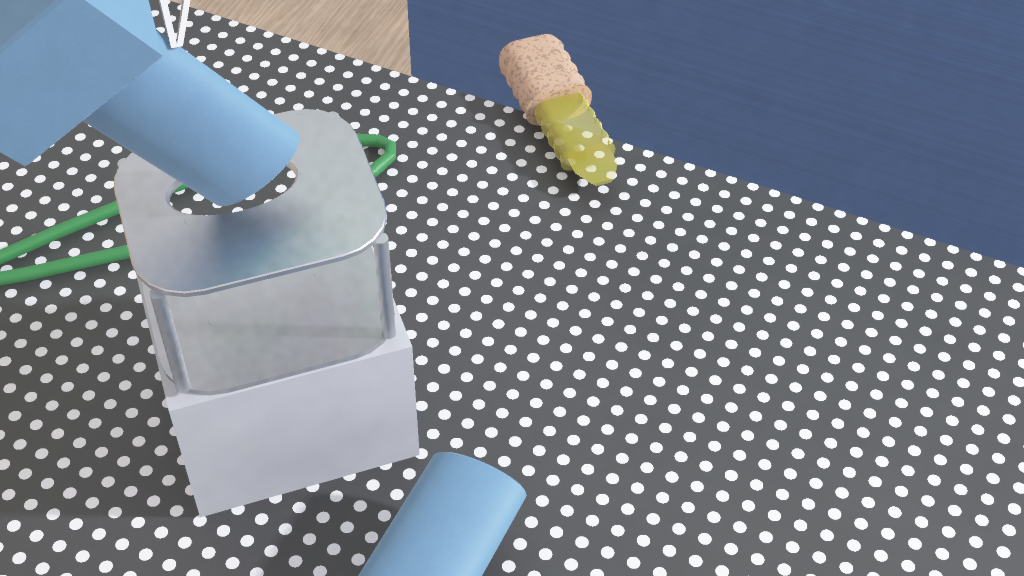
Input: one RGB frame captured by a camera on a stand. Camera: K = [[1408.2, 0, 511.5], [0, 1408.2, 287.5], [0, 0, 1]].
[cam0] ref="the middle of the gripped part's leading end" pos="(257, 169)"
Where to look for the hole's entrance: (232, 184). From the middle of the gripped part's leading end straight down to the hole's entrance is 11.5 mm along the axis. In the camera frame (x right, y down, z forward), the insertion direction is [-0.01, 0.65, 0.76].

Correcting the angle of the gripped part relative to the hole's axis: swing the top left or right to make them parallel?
right
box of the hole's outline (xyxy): [168, 157, 295, 213]
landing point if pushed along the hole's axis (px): (261, 194)

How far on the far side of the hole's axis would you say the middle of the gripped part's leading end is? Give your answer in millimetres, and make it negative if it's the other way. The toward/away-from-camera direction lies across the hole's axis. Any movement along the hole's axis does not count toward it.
-6.8

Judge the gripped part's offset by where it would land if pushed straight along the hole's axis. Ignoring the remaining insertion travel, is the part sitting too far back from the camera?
No.

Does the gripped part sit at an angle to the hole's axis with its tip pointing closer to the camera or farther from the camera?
farther

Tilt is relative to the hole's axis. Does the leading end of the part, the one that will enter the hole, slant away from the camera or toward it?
away

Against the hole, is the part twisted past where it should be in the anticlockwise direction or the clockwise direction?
clockwise
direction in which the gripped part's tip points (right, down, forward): [0.52, 0.38, 0.76]
